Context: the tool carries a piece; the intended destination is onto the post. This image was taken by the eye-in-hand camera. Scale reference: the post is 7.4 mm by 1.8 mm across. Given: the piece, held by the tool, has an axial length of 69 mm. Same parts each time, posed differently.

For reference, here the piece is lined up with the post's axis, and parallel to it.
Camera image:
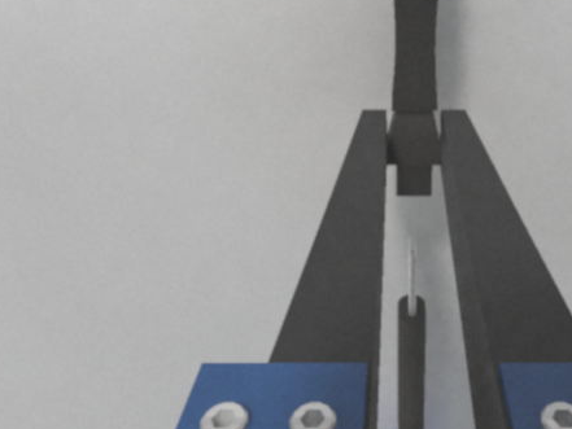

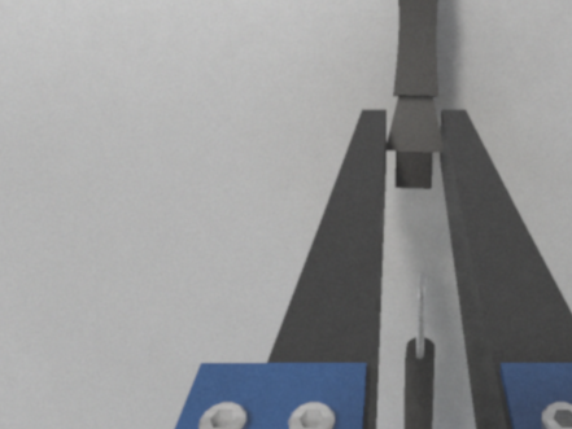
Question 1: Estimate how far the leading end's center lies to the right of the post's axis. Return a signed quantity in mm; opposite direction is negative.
-2.7
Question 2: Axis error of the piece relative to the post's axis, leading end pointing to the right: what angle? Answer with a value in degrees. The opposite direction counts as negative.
-0.5
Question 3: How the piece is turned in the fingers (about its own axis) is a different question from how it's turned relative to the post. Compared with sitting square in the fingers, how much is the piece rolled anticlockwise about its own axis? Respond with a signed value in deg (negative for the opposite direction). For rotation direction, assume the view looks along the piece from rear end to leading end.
0.3
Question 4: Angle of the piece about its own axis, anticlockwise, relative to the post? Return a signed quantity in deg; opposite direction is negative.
4.9

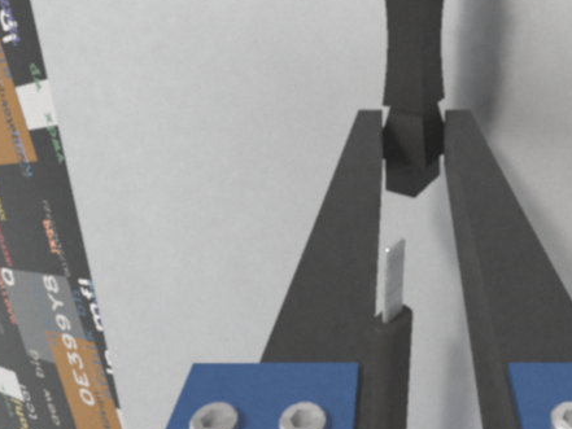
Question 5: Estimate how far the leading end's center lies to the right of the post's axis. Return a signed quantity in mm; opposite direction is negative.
3.6
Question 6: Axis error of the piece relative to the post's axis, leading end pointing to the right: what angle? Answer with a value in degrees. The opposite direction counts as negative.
2.1
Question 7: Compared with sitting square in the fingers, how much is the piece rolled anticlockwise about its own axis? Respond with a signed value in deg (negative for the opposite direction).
-28.7
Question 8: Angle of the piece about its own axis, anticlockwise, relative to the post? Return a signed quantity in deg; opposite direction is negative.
4.7

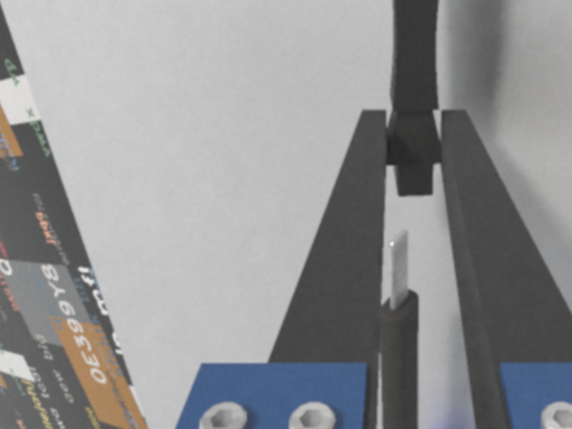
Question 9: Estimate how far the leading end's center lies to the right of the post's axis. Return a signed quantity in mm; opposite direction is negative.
3.5
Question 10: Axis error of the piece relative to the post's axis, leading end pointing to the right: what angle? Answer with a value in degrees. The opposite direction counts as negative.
-0.5
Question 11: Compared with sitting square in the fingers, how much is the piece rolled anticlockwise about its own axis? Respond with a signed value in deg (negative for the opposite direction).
4.2
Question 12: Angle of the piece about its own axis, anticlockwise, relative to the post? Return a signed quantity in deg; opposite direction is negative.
34.1

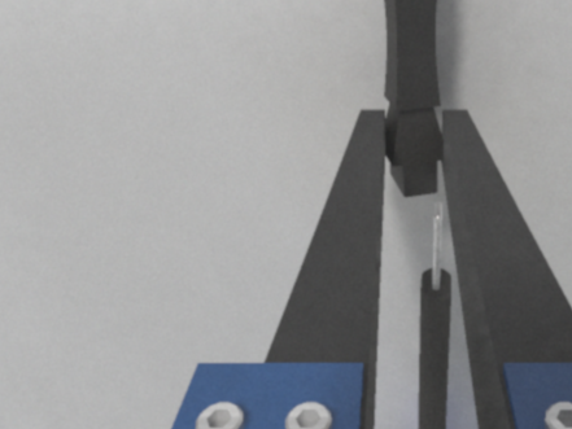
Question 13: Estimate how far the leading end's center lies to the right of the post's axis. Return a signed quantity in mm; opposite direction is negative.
-6.0
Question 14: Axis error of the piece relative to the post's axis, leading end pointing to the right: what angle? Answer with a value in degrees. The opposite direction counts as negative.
1.6
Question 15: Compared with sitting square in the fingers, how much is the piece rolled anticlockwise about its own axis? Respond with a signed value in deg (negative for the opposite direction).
14.7
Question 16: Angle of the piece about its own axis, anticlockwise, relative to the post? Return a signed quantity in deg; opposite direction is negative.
19.0

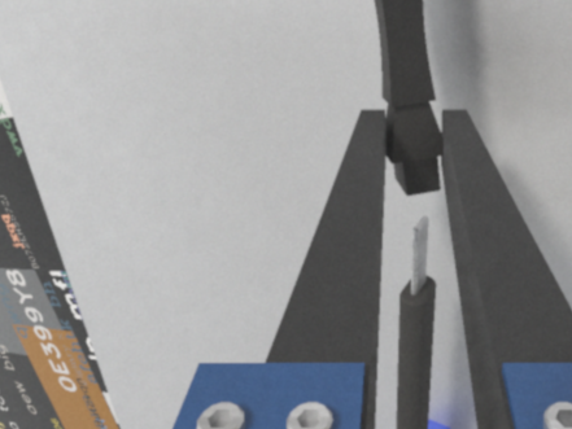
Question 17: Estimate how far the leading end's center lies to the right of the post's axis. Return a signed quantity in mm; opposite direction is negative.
-1.3
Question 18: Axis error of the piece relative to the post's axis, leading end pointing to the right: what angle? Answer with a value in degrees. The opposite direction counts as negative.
7.7
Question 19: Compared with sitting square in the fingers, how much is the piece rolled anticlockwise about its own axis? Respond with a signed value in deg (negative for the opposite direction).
11.6
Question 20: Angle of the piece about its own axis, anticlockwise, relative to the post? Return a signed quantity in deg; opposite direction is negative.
36.9
